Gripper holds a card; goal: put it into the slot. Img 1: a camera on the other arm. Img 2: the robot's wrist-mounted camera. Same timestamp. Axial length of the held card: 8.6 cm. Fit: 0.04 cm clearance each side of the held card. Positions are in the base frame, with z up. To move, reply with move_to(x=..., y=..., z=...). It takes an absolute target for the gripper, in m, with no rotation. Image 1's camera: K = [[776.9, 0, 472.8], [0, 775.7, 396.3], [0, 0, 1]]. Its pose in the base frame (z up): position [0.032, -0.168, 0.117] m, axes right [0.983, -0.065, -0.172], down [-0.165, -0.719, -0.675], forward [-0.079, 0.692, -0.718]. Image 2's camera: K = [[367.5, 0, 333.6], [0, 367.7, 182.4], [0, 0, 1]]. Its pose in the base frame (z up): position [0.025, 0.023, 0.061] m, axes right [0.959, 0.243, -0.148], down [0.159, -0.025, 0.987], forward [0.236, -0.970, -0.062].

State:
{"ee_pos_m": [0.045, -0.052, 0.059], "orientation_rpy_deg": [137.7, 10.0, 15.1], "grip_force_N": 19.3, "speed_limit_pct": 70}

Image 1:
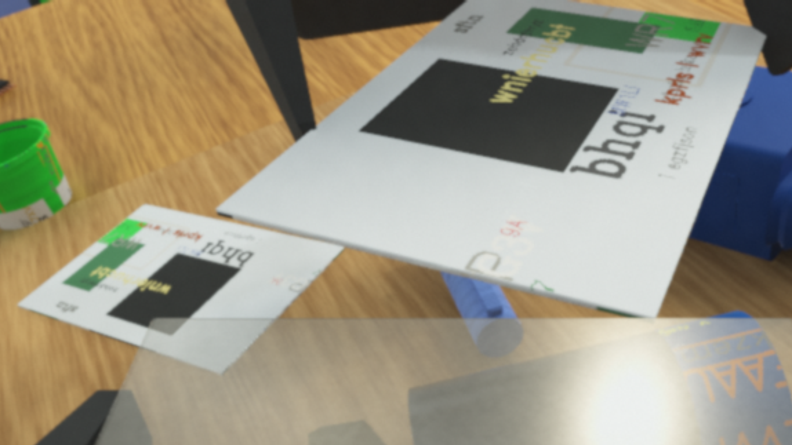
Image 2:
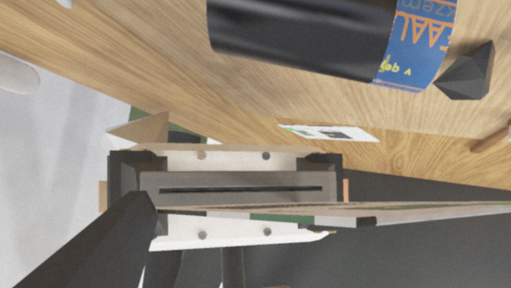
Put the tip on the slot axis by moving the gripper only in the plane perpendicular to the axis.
move_to(x=0.050, y=-0.053, z=0.052)
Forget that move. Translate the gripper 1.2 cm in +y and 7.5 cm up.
move_to(x=0.045, y=-0.040, z=0.134)
